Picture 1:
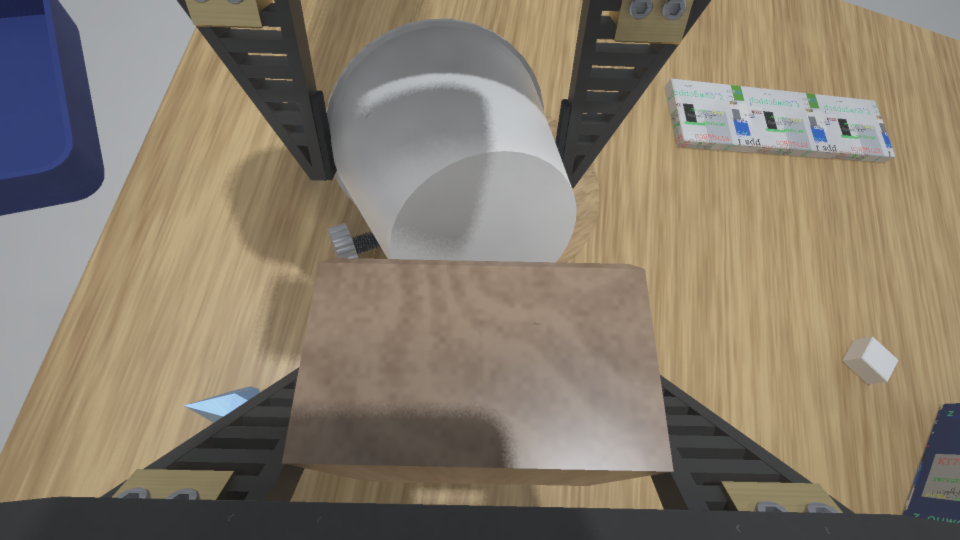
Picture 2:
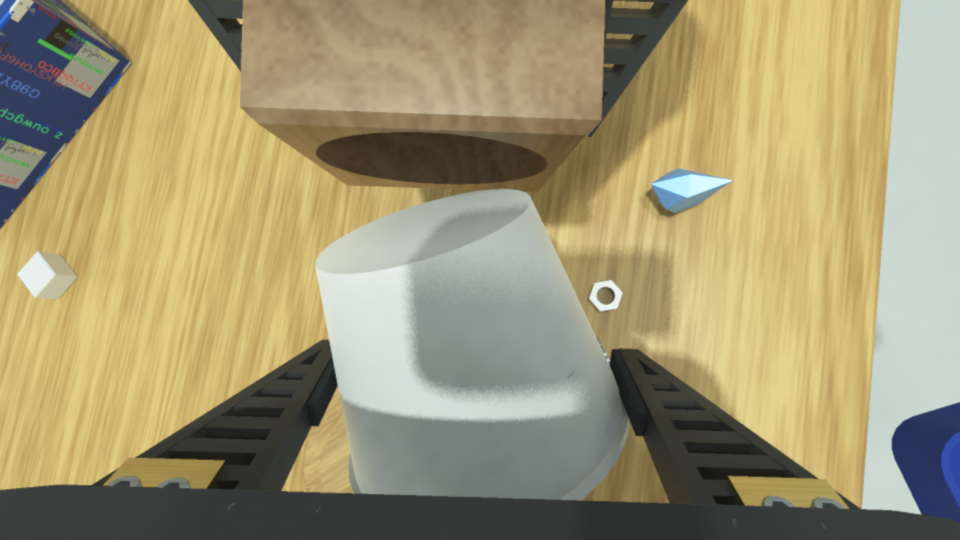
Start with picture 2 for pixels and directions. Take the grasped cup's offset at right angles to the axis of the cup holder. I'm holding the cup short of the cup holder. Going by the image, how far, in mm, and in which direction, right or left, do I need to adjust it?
2.1 mm, right
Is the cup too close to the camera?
Yes.
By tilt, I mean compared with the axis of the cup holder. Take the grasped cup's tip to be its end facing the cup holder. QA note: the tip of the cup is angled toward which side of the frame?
Left
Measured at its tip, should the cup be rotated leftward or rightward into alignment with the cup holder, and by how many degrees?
Rightward, 19°
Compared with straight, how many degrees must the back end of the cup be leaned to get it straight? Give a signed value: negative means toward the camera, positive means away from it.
-20°
